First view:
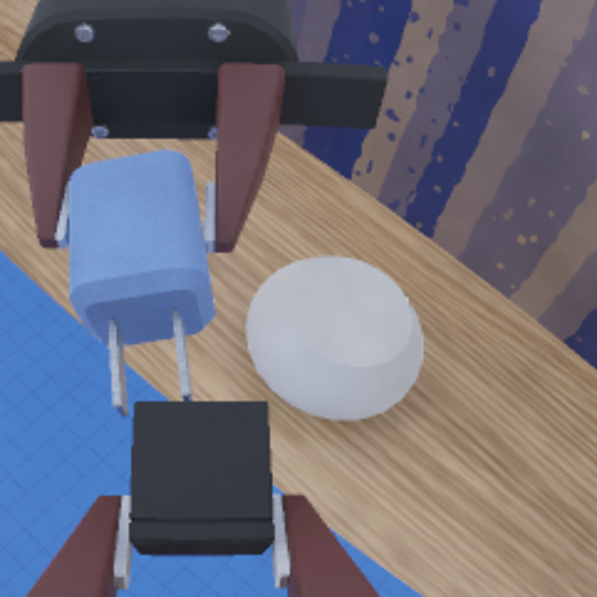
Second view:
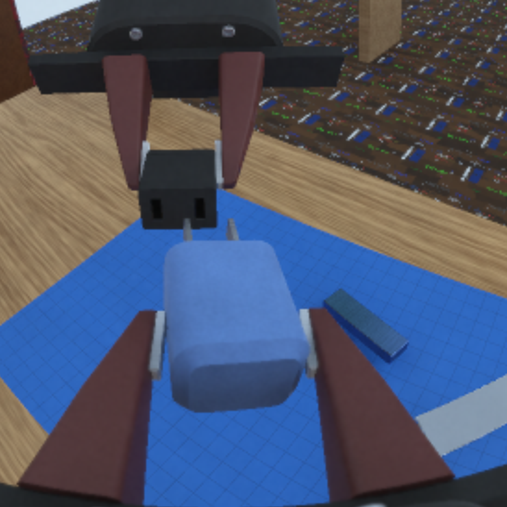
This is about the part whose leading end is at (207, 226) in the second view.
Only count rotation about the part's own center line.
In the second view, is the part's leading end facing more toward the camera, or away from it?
away
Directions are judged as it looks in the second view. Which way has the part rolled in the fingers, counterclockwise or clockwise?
clockwise
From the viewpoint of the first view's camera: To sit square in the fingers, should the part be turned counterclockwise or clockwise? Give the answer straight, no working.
clockwise
